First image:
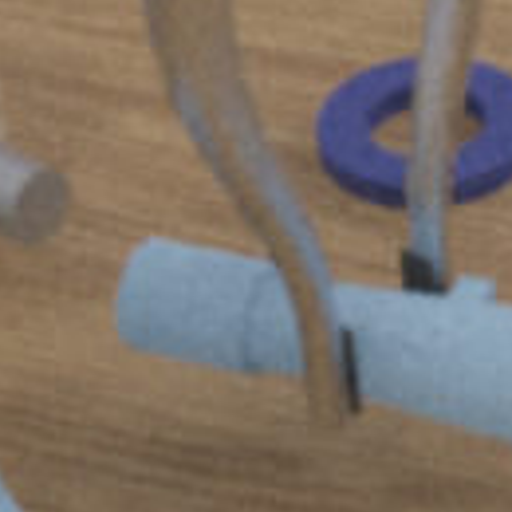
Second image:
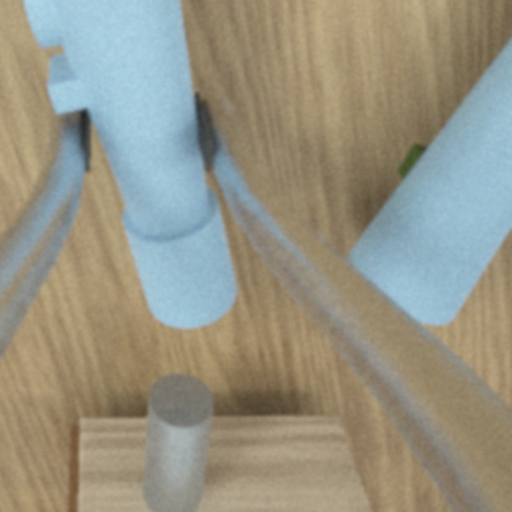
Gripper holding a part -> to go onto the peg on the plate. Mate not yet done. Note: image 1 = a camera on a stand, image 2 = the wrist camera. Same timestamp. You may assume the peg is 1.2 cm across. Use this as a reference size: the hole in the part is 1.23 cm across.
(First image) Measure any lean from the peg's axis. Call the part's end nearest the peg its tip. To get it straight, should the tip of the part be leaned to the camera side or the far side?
Lean it 9.2° to the far side.

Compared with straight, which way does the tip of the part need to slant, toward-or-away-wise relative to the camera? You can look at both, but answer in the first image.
Away from the camera

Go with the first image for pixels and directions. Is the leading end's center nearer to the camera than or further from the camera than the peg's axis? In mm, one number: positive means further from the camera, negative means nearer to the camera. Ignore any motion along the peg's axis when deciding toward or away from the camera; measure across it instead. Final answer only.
4

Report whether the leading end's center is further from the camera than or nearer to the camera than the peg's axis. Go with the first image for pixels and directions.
further

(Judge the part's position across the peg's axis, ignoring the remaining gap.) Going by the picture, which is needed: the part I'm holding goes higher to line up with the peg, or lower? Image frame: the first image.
higher

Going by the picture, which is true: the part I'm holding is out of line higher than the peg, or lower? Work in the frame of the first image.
lower
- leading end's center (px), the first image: (143, 293)
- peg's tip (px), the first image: (40, 207)
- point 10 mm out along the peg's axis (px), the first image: (90, 230)
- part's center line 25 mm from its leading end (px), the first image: (301, 328)
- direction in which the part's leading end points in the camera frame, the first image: [-0.92, -0.19, 0.34]
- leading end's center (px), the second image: (192, 294)
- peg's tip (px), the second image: (181, 399)
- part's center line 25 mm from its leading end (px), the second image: (162, 183)
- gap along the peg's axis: 20 mm
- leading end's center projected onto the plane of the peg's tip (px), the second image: (184, 373)
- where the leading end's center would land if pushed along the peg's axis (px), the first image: (41, 243)

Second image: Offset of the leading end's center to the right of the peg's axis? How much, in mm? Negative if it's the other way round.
0

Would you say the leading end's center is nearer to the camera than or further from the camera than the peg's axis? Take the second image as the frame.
further

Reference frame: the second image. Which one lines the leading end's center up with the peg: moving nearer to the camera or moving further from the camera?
nearer
